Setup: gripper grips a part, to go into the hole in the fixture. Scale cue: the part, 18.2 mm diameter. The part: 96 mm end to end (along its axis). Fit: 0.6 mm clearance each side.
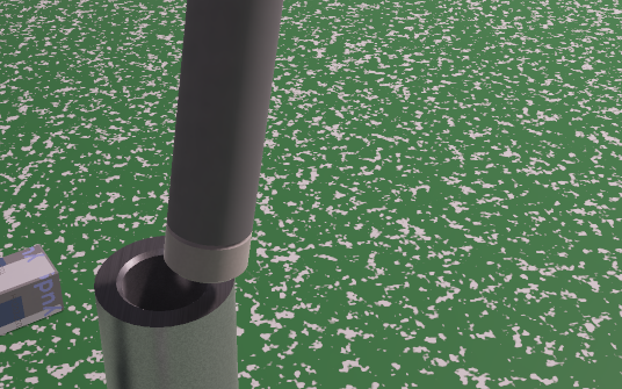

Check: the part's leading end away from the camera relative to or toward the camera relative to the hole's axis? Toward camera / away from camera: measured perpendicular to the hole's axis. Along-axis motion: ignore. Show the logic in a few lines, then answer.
Leading end at [205, 261], hole at [164, 278]
Gap along the axis ≈ 8.2 mm
Pushed straight in, it lands at [207, 291]
Its miss has a component of 16.8 px toward the camera
Scale that way ≈ 2.97 px/mm
Offset = 16.8 / 2.97 = 5.7 mm
So: toward
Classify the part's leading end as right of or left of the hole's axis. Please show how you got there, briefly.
Leading end at [205, 261], hole at [164, 278]
Gap along the axis ≈ 8.2 mm
Pushed straight in, it lands at [207, 291]
Its miss has a component of 41.5 px right
Scale that way ≈ 4.53 px/mm
Offset = 41.5 / 4.53 = 9.2 mm
So: right
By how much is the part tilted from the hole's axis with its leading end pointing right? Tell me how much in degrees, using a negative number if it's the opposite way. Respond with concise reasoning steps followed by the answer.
Leading end at [205, 261]
50 mm back along its center line: [230, 40]
If it were straight, that would be at [194, 48]
The difference has a component of 38.0 px right
At about 5.26 px/mm, that's 38.0 / 5.26 = 7.2 mm
Its upper end leans asin(7.2 / 50) = 8° that way, so its leading end points left
So: -8
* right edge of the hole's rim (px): [207, 274]
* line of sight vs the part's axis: 57°
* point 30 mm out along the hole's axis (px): [155, 164]
